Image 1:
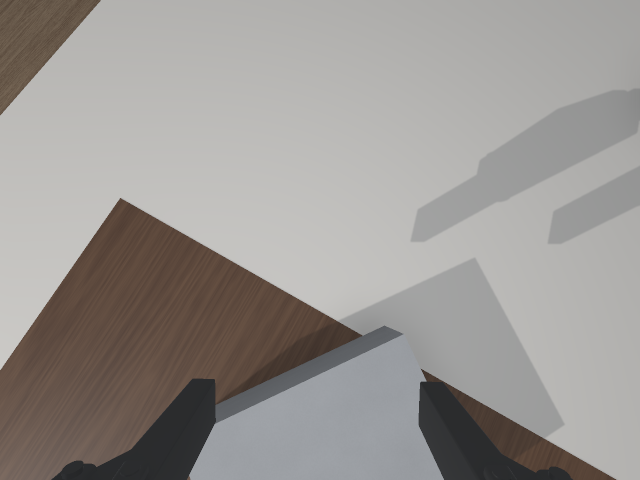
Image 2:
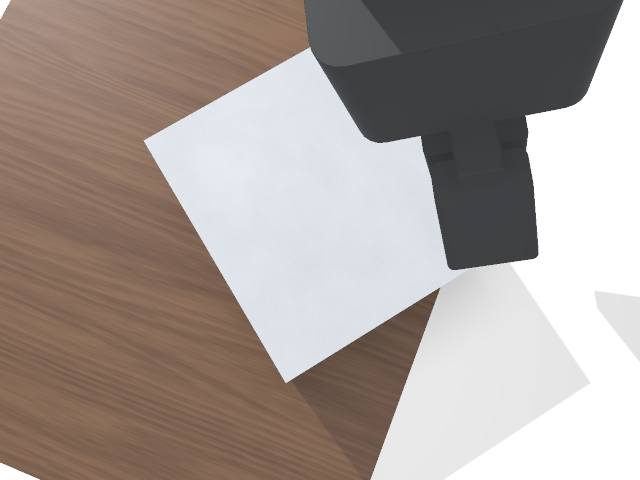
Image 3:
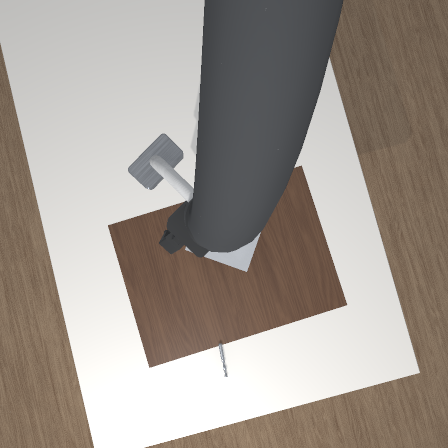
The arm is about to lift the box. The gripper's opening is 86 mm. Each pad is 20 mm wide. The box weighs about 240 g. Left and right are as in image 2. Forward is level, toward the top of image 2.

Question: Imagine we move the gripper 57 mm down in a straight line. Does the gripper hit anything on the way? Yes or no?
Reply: Yes
